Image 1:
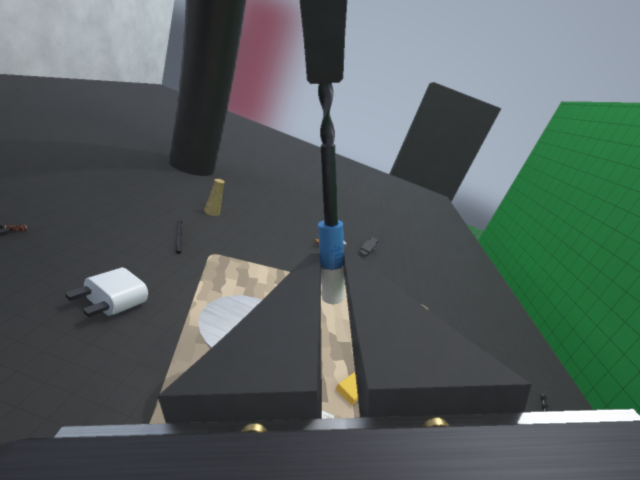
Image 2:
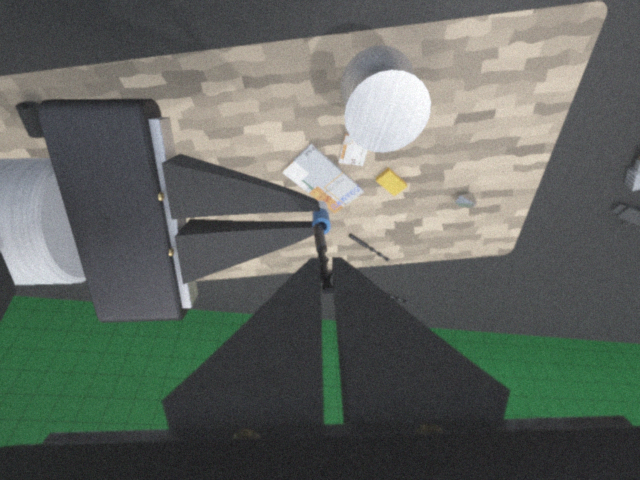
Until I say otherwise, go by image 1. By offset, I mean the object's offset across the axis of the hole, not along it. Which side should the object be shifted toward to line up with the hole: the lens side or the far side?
the far side

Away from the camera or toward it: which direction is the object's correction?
Away from the camera.

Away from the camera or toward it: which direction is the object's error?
Toward the camera.

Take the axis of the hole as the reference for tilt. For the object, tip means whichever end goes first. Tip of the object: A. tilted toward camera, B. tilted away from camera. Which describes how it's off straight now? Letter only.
A

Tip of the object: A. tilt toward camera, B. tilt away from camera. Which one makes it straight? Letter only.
B

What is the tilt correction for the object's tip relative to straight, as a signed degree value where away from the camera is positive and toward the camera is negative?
+2°
